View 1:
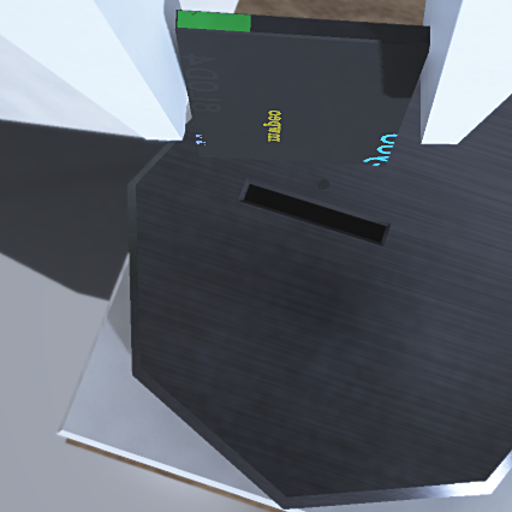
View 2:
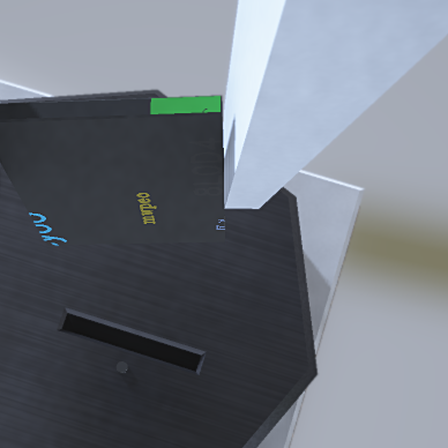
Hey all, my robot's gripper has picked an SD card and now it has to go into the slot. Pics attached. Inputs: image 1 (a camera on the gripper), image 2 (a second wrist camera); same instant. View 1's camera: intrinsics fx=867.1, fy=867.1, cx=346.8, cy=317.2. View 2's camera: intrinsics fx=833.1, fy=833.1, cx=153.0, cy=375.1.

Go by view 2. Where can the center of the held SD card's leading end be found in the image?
(135, 236)
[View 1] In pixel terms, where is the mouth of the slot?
(314, 211)
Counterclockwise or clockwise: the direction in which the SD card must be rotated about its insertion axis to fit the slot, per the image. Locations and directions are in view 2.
clockwise
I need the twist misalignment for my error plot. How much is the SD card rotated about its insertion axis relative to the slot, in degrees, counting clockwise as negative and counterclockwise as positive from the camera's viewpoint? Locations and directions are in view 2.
17°
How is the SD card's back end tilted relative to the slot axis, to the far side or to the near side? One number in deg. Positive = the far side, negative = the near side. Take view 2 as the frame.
2
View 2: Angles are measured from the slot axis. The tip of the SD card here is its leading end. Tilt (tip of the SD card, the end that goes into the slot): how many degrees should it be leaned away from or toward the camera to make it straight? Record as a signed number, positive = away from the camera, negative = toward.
2°
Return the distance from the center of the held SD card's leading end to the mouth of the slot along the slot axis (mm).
36.8 mm
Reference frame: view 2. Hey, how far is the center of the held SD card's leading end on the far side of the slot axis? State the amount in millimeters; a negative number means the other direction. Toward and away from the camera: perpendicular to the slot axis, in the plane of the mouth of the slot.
4.8
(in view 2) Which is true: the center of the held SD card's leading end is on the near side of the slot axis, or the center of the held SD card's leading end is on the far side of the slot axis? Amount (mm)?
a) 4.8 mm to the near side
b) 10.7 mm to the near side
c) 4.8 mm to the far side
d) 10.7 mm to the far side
c
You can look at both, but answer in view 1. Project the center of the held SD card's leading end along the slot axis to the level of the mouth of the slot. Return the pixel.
(306, 239)
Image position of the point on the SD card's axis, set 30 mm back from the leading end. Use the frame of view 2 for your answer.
(101, 119)
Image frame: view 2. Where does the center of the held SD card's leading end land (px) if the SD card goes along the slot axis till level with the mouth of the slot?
(139, 314)
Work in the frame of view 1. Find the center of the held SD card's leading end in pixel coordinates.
(293, 154)
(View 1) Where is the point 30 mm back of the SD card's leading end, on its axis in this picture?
(304, 37)
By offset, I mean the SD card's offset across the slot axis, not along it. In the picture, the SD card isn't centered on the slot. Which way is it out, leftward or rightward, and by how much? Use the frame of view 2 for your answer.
Rightward, 1.8 mm
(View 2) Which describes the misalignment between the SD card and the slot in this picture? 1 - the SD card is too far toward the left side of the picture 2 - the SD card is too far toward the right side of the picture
2
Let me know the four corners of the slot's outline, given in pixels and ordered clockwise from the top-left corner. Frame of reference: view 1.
(249, 182), (386, 224), (381, 241), (243, 198)
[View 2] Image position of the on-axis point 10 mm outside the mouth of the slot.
(129, 325)
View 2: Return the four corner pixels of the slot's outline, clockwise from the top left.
(67, 311), (201, 354), (196, 370), (61, 327)
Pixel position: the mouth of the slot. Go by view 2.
(131, 341)
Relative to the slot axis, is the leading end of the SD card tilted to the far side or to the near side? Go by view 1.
far side
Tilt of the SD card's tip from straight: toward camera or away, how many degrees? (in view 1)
Away, 2°
